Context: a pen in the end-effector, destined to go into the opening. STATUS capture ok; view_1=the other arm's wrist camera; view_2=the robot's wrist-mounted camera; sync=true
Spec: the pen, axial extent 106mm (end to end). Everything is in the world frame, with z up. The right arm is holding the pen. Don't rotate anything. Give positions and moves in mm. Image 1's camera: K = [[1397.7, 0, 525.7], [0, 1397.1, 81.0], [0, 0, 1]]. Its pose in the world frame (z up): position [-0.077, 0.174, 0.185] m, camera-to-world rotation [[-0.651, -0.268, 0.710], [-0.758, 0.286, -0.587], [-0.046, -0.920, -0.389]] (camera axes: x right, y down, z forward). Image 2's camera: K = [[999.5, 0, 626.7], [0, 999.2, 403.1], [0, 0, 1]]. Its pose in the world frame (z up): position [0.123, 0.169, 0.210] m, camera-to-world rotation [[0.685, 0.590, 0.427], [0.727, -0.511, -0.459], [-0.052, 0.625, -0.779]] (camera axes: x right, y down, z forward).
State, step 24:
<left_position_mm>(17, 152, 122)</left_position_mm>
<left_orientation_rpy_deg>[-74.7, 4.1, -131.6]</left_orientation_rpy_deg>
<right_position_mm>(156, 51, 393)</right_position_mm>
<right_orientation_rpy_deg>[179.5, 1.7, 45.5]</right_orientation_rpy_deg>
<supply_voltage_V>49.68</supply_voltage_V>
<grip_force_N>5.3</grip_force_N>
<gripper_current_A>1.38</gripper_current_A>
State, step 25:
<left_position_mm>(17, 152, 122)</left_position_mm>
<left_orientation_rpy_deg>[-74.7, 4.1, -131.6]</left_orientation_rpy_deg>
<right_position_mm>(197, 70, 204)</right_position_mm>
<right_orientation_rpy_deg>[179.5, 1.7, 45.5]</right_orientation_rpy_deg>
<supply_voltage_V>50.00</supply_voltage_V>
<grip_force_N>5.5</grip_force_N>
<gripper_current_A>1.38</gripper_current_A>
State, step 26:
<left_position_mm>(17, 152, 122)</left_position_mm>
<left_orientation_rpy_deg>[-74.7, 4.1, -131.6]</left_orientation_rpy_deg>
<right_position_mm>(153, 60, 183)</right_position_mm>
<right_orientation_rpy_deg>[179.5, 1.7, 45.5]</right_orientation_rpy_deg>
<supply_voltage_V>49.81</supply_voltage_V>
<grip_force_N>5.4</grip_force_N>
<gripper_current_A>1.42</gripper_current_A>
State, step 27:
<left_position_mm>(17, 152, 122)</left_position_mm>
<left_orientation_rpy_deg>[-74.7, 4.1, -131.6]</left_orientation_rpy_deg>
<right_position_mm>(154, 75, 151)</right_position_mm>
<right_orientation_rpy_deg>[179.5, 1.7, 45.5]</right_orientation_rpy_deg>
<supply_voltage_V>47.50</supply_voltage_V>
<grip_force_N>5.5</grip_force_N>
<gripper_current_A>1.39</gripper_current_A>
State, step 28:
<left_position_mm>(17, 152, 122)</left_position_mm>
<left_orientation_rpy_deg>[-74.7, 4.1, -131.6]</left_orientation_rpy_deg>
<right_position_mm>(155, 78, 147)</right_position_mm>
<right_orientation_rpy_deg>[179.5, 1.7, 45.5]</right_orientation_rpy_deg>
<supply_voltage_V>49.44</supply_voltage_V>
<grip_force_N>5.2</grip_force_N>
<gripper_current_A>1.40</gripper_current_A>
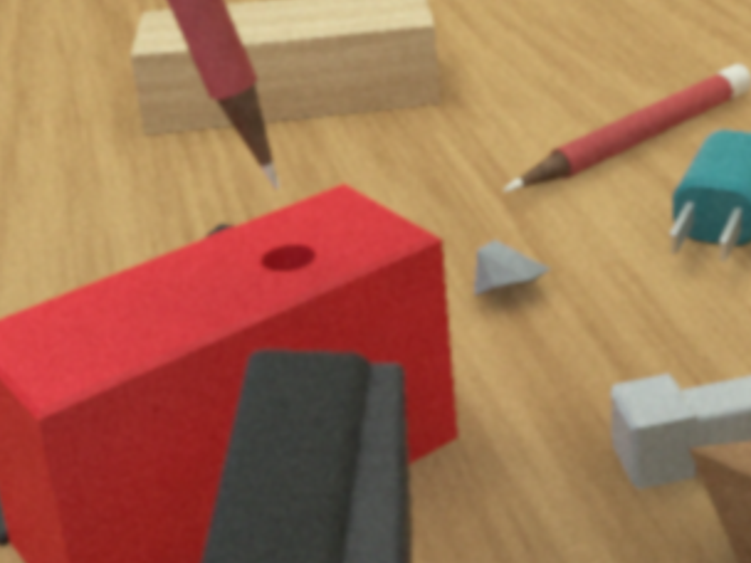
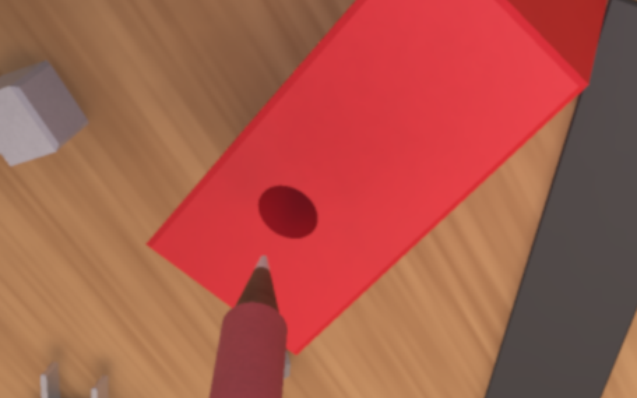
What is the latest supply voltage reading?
49.44 V
